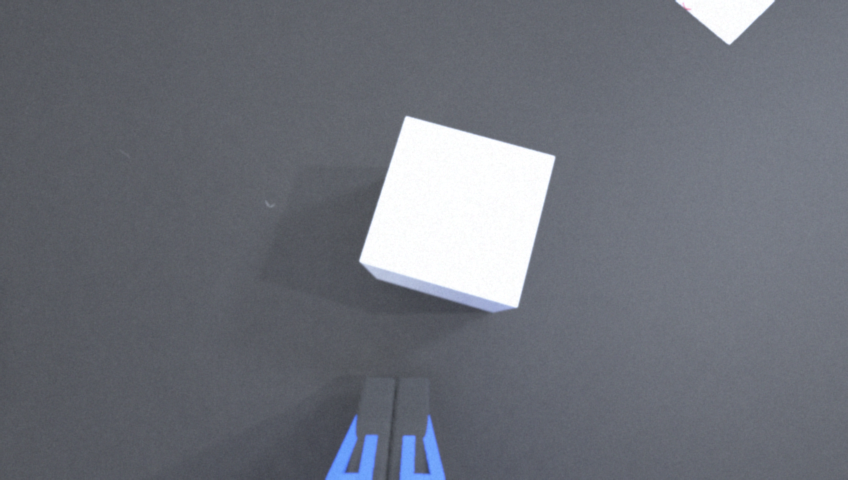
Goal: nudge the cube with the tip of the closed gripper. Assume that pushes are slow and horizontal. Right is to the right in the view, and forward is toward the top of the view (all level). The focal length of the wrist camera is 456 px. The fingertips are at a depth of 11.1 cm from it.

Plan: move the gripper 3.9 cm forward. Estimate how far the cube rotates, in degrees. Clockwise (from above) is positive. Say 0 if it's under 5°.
29

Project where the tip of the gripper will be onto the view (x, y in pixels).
(396, 236)

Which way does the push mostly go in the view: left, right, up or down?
up

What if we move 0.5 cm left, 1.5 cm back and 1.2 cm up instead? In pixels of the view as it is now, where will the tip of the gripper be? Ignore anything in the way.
(369, 477)
